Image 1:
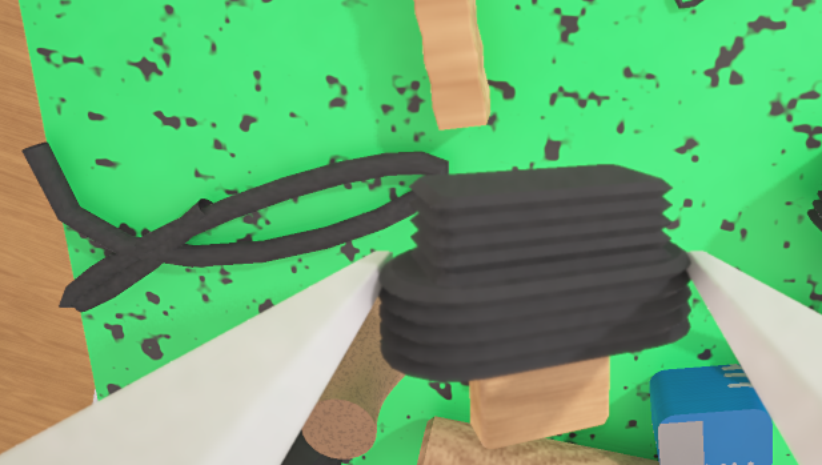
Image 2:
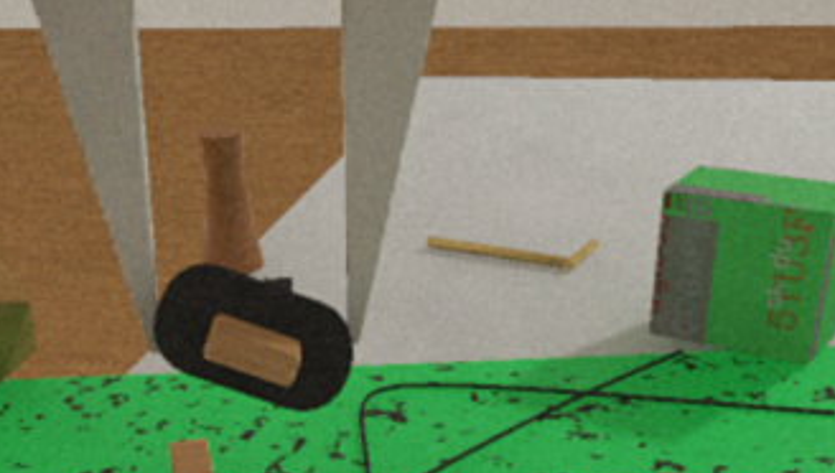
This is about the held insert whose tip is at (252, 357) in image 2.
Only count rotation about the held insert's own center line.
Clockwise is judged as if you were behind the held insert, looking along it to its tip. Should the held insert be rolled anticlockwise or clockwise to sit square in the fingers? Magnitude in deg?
clockwise, 22°

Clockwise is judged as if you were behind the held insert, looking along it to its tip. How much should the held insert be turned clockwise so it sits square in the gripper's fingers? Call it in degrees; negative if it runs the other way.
22

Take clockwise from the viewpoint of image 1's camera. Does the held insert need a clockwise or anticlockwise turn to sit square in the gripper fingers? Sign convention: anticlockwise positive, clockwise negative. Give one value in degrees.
-22
